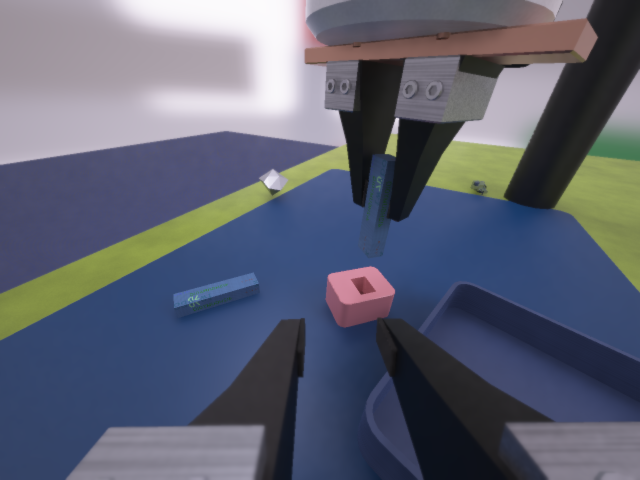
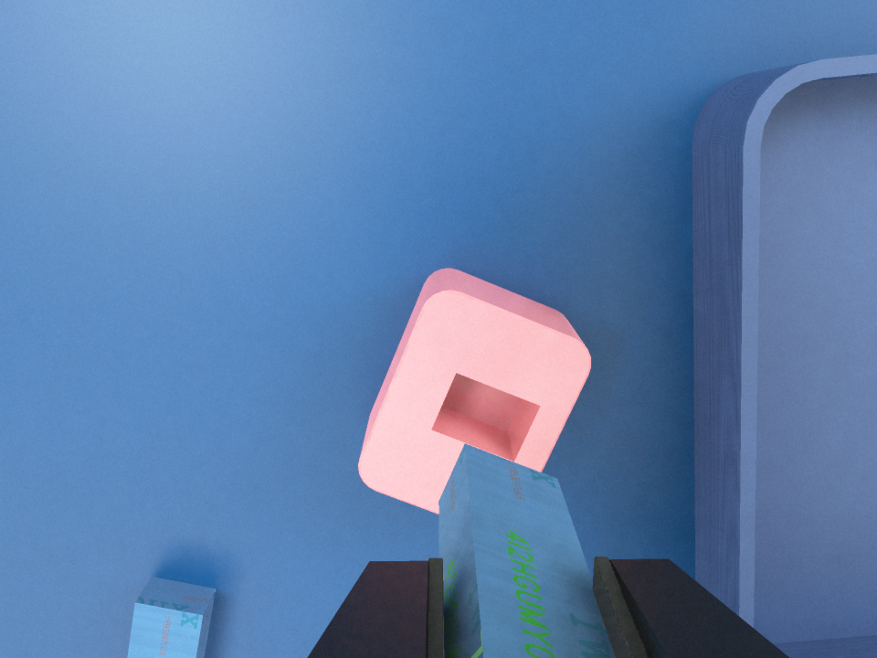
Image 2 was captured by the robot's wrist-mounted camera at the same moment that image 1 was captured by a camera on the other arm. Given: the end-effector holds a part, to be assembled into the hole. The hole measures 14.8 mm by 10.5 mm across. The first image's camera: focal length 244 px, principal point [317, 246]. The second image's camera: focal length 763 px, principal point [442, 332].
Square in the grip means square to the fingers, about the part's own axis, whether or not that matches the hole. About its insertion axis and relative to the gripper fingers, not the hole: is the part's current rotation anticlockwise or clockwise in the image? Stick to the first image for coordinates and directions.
clockwise
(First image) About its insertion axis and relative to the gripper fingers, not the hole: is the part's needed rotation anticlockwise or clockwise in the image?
anticlockwise
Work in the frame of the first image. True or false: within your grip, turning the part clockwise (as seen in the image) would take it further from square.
True
